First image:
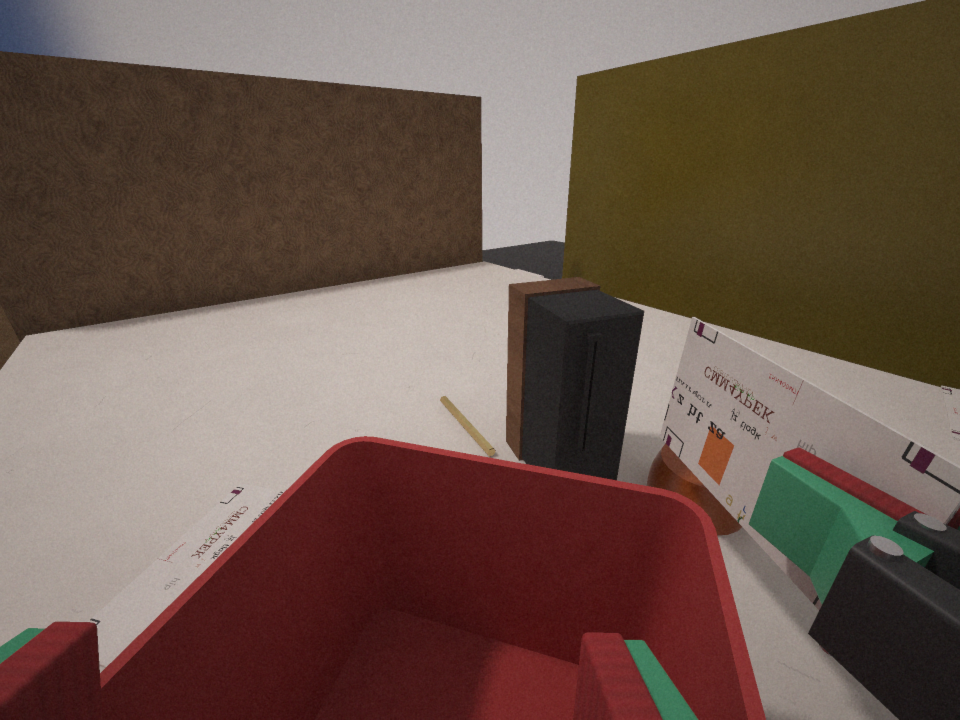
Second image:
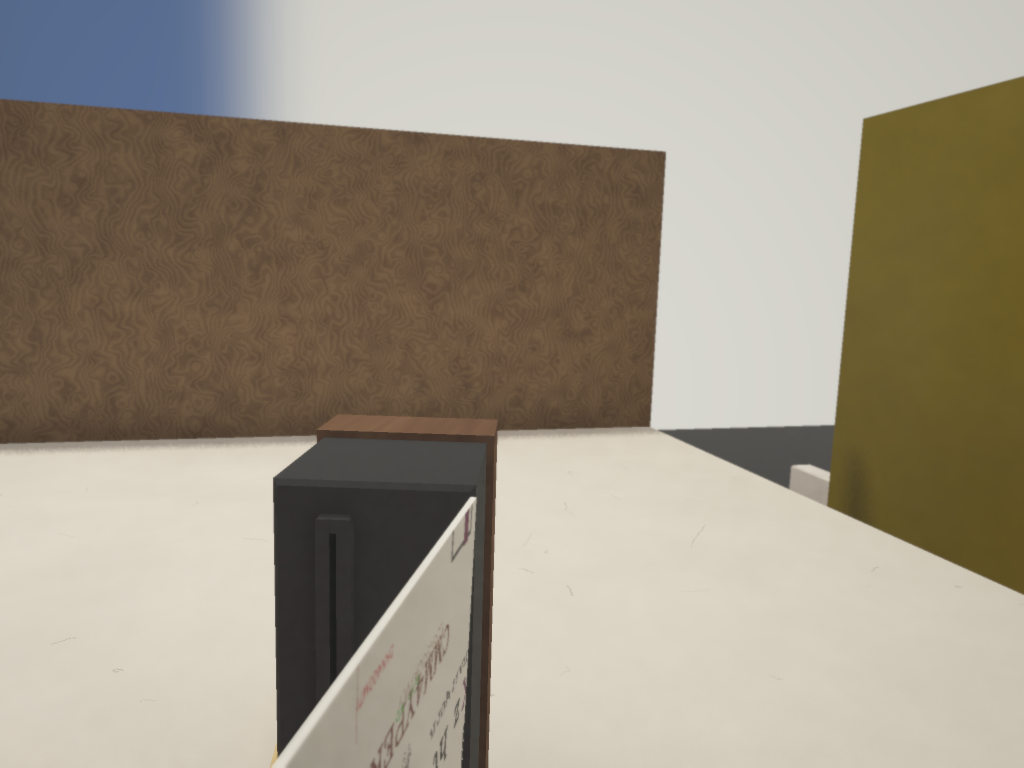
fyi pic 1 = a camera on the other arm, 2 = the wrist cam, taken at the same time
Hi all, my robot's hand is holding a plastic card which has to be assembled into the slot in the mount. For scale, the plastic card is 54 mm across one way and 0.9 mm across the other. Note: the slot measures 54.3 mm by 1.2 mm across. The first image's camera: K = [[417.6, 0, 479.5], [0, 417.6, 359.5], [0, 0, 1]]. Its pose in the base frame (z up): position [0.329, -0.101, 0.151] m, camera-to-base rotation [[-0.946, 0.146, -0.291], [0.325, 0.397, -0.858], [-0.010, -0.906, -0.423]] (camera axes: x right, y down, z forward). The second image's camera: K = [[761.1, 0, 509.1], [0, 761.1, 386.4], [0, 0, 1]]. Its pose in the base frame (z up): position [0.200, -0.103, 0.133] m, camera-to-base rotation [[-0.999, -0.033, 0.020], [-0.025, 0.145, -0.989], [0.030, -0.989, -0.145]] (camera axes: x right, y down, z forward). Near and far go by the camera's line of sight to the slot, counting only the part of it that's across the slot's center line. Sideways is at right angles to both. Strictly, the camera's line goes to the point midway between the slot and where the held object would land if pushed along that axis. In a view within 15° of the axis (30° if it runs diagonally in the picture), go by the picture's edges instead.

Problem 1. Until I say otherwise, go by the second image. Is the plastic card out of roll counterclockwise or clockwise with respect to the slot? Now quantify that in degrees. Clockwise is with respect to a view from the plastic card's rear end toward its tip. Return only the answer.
Clockwise, 2.0°
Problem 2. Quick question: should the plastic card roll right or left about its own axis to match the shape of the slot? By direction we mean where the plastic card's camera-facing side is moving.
Left
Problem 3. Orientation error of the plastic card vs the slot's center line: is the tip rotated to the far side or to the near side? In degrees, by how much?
Near side, 4.4°
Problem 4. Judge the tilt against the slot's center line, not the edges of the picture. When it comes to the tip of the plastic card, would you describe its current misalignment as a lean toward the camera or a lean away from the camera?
Toward
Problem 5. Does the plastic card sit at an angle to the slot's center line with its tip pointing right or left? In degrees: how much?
Right, 7.9°
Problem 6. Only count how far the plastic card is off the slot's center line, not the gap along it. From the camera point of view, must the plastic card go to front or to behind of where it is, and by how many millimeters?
To behind, 21 mm
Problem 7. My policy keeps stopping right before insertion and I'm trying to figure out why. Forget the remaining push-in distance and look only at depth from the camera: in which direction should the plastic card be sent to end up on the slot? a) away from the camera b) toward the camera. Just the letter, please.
a
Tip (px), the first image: (675, 380)
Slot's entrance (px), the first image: (589, 399)
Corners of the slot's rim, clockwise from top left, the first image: (594, 344), (597, 343), (584, 448), (582, 449)
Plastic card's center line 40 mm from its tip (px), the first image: (750, 443)
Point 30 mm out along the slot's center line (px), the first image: (633, 438)
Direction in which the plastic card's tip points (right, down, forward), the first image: [-0.18, -0.44, 0.88]
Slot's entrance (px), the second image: (333, 675)
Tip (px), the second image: (465, 661)
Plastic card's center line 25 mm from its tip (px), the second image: (417, 765)
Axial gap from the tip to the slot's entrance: 19 mm
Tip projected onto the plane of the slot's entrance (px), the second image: (473, 608)
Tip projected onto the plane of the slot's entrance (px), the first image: (643, 361)
